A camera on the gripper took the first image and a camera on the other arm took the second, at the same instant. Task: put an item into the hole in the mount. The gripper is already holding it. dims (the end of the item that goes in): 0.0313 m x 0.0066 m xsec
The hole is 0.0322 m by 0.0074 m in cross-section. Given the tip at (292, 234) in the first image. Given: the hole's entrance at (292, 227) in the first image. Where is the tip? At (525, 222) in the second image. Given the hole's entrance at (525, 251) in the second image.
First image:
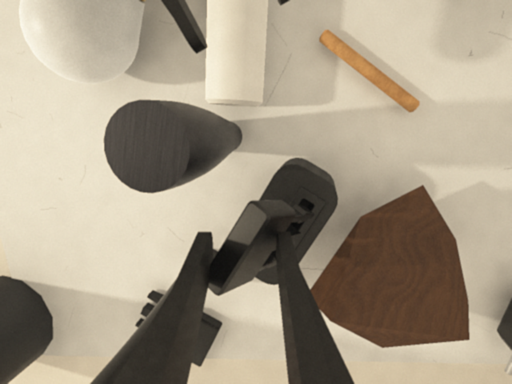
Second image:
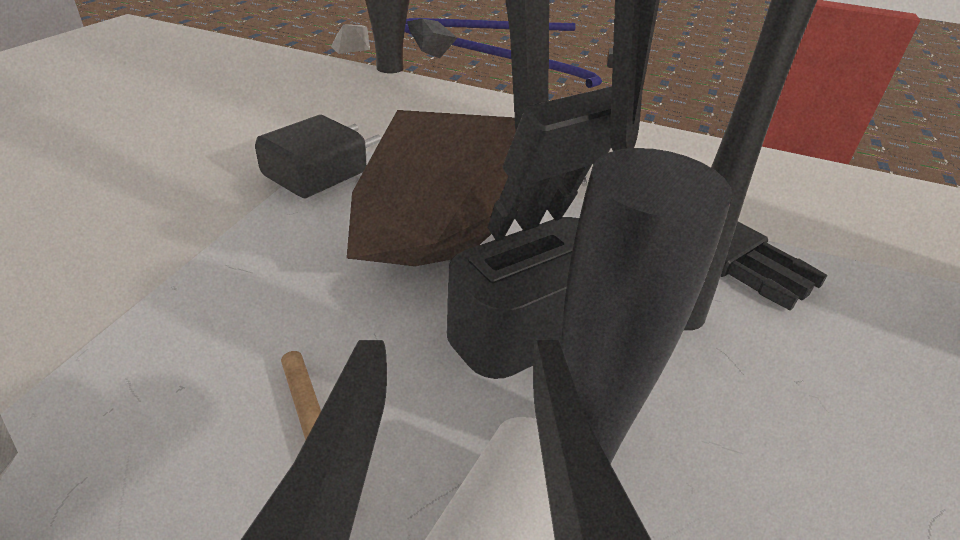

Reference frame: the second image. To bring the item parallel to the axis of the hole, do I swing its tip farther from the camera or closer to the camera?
Closer

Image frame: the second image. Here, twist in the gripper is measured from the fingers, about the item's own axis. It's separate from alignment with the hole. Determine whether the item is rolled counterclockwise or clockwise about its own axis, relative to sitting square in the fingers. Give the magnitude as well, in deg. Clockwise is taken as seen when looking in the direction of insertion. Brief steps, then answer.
Across its tip, its midline runs from (520, 215) to (530, 229)
Square in the fingers, that would run from (517, 218) to (533, 227)
So it's rolled about 35° clockwise
Answer: 35° clockwise

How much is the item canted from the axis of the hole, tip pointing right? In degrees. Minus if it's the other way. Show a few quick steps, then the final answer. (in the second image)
Tip at (525, 222)
50 mm back along its center line: (578, 114)
If it were straight, that would be at (543, 81)
The difference has a component of 38.3 px right
At about 3.51 px/mm, that's 38.3 / 3.51 = 10.9 mm
Its rear end leans asin(10.9 / 50) = 13° that way, so its tip points left
Answer: -13

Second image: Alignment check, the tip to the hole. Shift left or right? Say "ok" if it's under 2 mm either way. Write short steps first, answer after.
Tip at (525, 222), hole at (525, 251)
Gap along the axis ≈ 12.6 mm
Pushed straight in, it lands at (521, 251)
Its miss has a component of 3.5 px left
Scale that way ≈ 2.78 px/mm
Offset = 3.5 / 2.78 = 1.3 mm
Answer: ok

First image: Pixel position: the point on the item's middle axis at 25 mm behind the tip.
(270, 239)

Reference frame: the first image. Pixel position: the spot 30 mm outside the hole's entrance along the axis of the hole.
(286, 248)

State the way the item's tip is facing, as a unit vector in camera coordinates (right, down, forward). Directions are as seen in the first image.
[0.46, 0.02, 0.89]

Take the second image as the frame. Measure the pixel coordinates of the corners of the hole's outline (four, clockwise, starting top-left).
(482, 259), (553, 234), (565, 244), (494, 271)

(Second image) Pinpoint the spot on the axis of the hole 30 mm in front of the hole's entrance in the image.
(534, 178)

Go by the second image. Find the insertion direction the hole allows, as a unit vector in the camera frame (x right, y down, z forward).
[-0.06, 0.78, 0.62]

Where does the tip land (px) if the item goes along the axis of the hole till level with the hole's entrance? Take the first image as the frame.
(294, 226)

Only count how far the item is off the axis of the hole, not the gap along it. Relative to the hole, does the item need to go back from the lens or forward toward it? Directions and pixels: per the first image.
Back from the lens, 0.9 mm.

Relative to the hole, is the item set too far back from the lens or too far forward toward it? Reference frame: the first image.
Too far forward toward the lens, 0.9 mm.

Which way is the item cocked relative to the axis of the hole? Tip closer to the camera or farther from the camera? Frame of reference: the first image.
Farther

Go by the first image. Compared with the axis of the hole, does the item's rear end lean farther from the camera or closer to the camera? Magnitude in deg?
8° closer

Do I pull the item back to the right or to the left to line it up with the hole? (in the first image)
left

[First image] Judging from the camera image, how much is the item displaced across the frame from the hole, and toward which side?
1.0 mm toward the right
